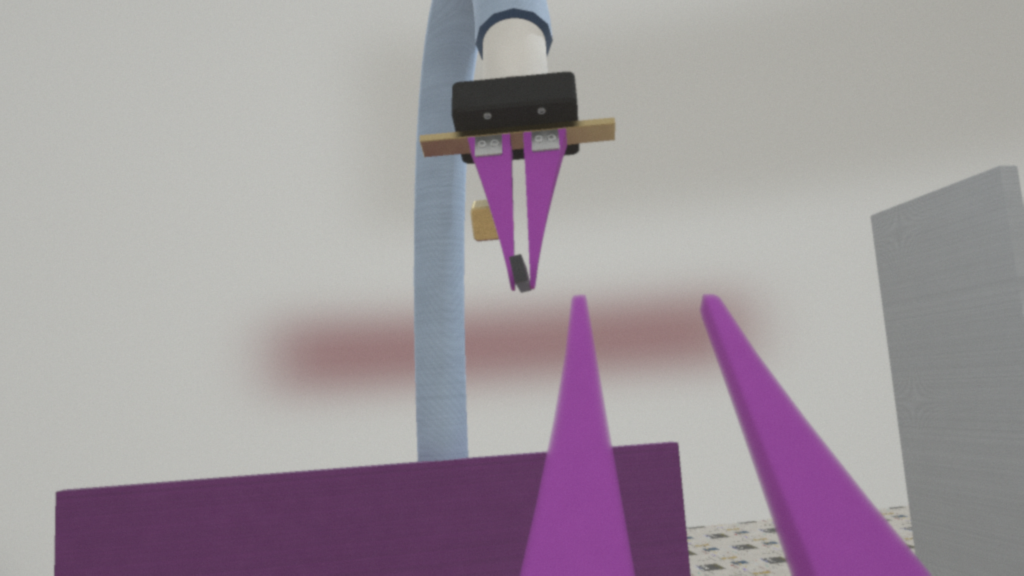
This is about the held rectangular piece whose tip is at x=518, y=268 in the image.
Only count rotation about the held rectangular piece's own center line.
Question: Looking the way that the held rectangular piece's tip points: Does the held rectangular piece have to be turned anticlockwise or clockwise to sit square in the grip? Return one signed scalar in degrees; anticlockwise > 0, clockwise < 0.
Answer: 9.0

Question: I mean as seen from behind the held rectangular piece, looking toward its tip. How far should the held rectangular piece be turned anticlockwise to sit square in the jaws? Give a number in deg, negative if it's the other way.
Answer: 9.0

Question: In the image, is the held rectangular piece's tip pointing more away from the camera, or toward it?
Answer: Toward
